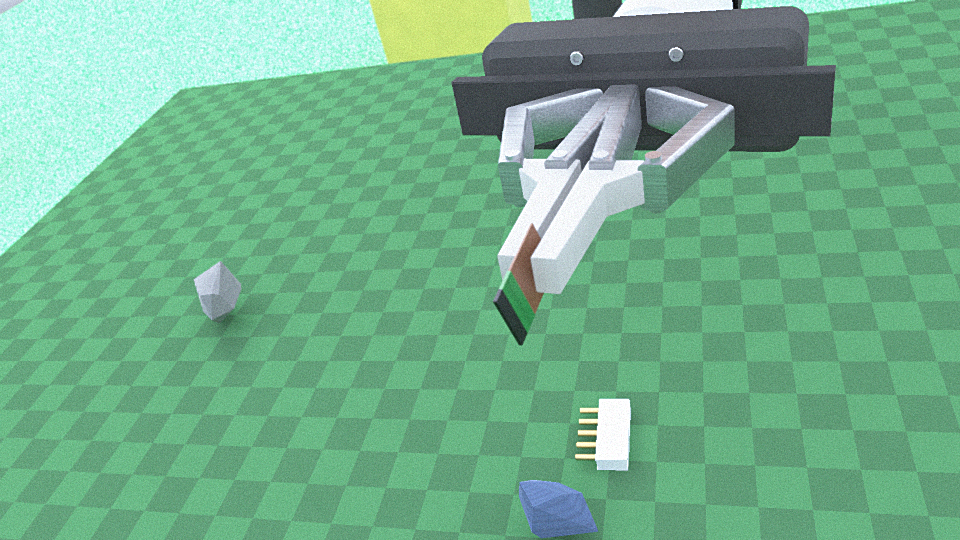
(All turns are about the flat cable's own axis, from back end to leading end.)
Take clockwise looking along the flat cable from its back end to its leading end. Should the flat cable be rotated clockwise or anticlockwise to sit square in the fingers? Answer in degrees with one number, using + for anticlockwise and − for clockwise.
10
